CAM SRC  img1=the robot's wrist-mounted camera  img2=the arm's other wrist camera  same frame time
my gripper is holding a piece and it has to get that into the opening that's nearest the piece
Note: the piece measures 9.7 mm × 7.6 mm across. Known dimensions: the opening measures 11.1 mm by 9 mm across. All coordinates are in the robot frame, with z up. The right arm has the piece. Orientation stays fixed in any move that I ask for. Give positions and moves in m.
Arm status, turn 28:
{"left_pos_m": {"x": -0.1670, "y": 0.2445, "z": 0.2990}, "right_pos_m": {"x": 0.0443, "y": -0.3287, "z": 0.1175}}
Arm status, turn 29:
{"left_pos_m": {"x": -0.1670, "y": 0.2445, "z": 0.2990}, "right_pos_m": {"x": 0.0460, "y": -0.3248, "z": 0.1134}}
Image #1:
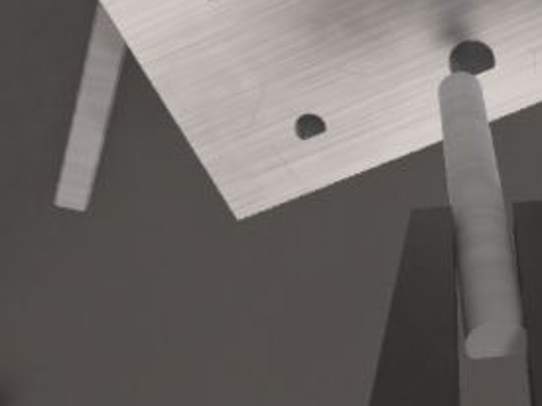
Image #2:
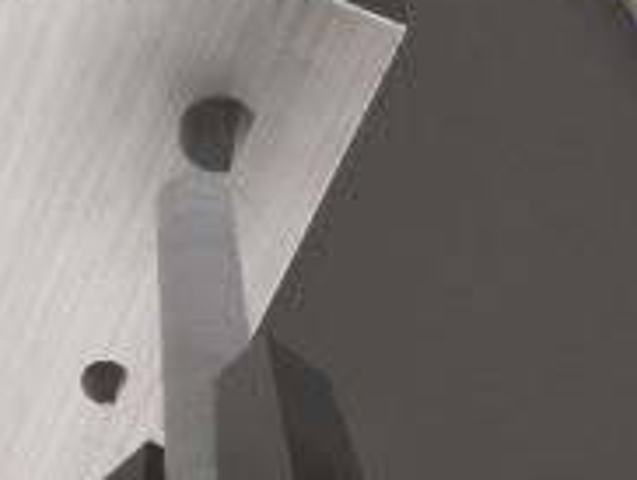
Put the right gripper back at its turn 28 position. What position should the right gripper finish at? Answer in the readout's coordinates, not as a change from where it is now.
{"x": 0.0443, "y": -0.3287, "z": 0.1175}
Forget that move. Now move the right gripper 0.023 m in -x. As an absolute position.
{"x": 0.0230, "y": -0.3248, "z": 0.1134}
